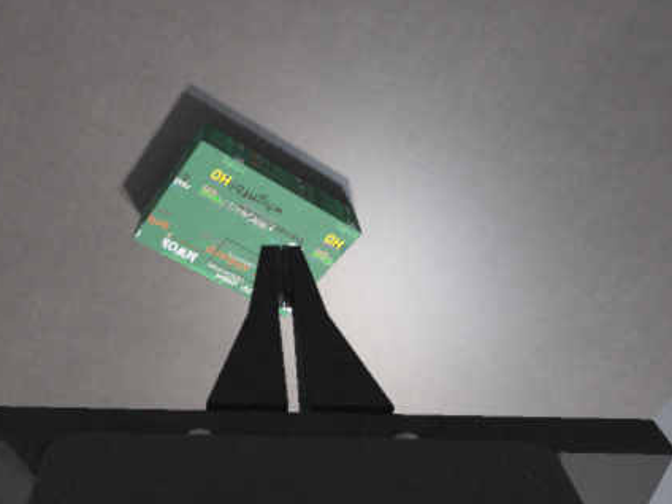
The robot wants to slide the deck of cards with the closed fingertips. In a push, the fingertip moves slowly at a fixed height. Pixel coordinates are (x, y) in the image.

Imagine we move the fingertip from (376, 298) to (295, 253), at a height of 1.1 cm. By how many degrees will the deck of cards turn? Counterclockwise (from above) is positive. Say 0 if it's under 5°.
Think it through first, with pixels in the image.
In the image, it goes mostly left.
The center of mass is at (247, 224).
The push's line passes through the center of mass.
Pushing left, through the center of mass, slides it with almost no turn.
Answer: 0
